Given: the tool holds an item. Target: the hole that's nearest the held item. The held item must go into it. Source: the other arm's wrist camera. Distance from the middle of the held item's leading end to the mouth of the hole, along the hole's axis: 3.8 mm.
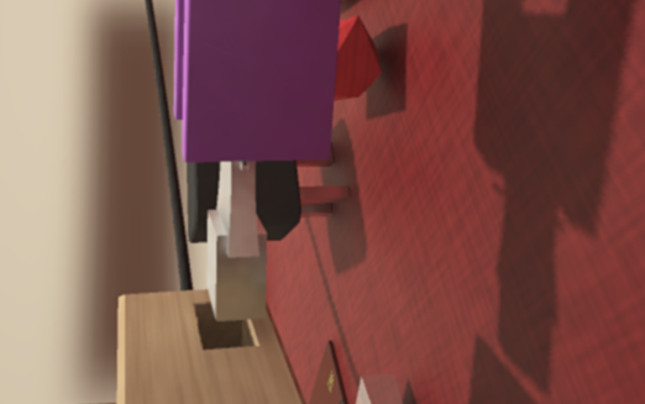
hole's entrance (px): (224, 323)
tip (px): (234, 303)
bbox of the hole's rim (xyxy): [194, 299, 257, 349]
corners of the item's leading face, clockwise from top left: (208, 288), (251, 286), (263, 318), (216, 321)
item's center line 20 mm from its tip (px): (236, 195)
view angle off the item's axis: 64°
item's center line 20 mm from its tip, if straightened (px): (237, 199)
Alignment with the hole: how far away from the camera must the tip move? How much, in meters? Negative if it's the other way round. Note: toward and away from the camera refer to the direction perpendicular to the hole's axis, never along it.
-0.0005
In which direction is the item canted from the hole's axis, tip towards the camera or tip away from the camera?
towards
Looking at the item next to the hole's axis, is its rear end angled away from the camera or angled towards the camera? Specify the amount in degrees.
away, 6°
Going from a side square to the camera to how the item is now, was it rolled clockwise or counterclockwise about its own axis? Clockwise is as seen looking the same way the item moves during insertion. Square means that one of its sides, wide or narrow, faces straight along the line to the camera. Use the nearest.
counterclockwise
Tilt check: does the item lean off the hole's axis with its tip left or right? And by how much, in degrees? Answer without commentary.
right, 1°
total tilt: 6°
